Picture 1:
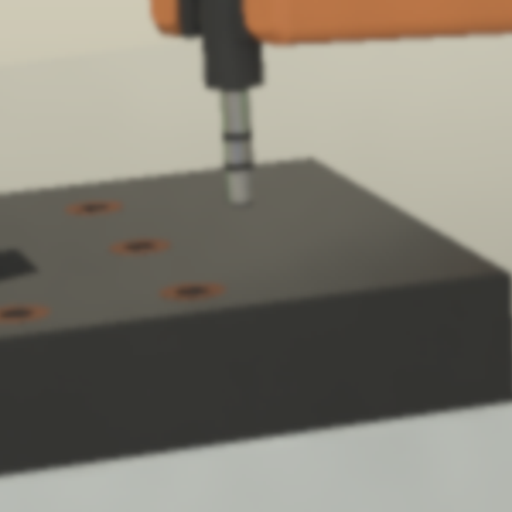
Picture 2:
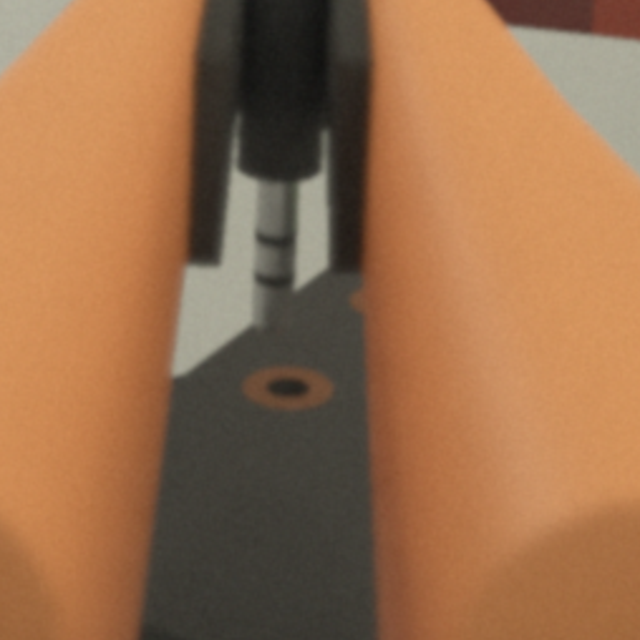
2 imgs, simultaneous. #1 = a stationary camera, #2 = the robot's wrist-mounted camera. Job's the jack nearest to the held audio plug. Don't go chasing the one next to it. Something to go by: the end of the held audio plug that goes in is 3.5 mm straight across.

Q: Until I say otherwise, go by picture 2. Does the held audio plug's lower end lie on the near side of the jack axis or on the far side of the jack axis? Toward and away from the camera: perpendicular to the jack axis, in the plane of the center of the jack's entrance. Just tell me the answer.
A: near side

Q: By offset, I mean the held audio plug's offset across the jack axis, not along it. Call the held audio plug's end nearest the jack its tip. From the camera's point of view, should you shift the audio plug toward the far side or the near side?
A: The far side
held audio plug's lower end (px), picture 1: [241, 204]
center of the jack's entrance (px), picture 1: [192, 291]
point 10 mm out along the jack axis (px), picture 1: [187, 206]
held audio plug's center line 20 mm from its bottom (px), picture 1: [231, 34]
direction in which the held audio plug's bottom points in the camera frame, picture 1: [0.05, 0.99, 0.11]
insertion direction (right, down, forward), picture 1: [0.05, 0.99, 0.14]
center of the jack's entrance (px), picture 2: [287, 388]
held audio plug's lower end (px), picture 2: [272, 326]
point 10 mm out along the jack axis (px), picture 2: [291, 280]
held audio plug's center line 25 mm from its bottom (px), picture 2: [284, 37]
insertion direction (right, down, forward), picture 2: [-0.03, 0.98, 0.20]
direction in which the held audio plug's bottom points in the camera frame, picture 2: [-0.04, 0.97, 0.22]
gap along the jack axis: 9.1 mm
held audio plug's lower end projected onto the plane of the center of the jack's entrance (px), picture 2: [269, 426]
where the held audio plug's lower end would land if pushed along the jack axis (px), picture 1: [245, 280]

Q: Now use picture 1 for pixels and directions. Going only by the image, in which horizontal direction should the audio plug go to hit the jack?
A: Leftward

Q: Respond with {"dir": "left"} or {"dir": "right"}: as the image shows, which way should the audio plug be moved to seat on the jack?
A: {"dir": "left"}
